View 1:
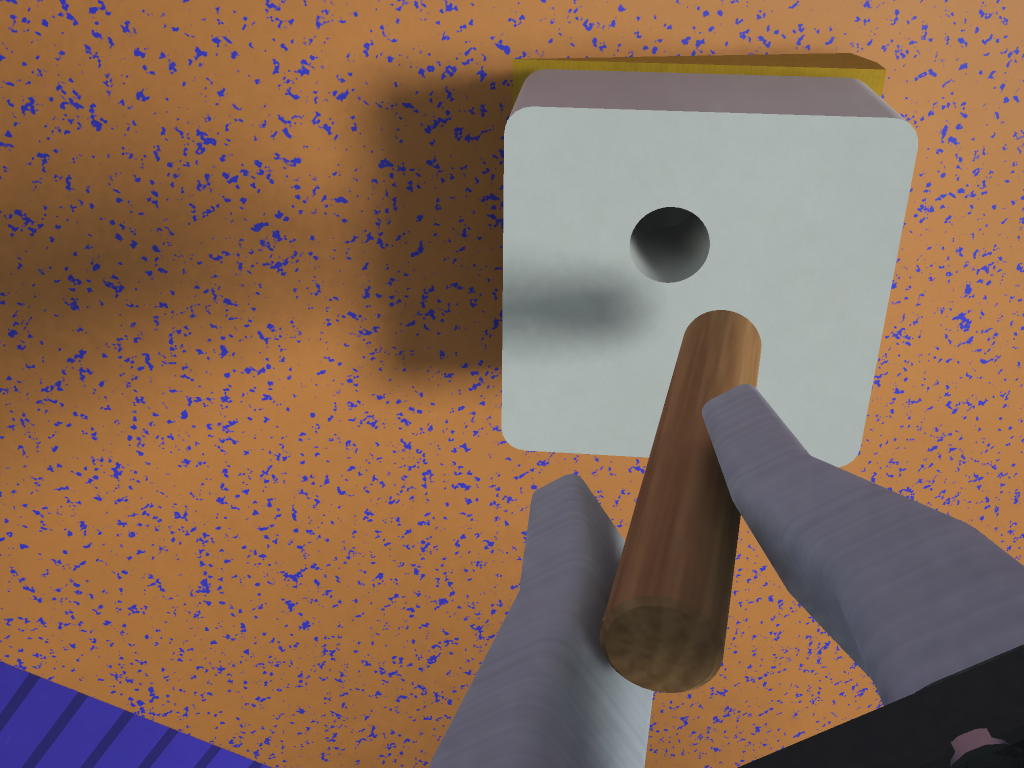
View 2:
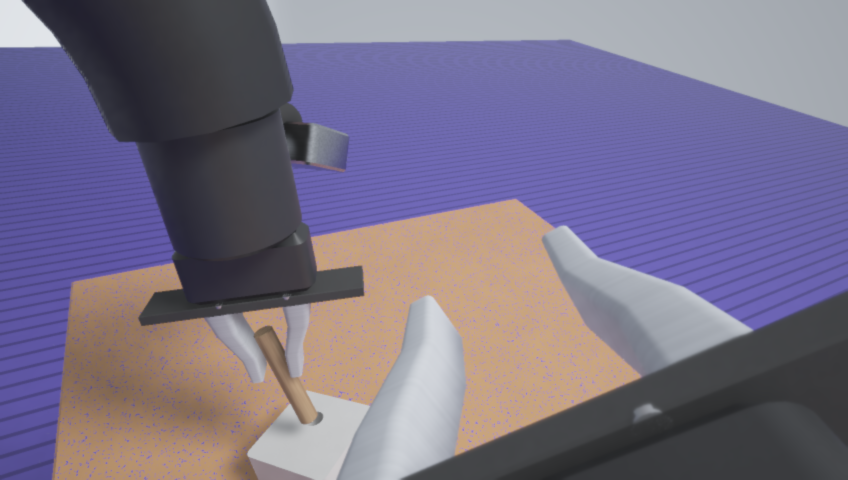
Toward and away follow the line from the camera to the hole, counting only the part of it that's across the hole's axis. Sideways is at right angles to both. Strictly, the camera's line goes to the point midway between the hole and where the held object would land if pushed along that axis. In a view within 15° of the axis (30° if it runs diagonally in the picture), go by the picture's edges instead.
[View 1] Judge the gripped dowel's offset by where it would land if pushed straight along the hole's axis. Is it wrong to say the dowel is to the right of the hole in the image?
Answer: No

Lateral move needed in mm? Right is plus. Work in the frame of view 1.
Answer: -5.0 mm

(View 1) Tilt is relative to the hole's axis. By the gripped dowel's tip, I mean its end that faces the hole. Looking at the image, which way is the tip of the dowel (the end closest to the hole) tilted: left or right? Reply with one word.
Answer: right

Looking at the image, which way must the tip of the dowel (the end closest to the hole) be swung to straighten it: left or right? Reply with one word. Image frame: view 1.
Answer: left

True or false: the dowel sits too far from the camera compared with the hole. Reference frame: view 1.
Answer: True

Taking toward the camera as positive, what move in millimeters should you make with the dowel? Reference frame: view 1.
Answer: 11.7 mm
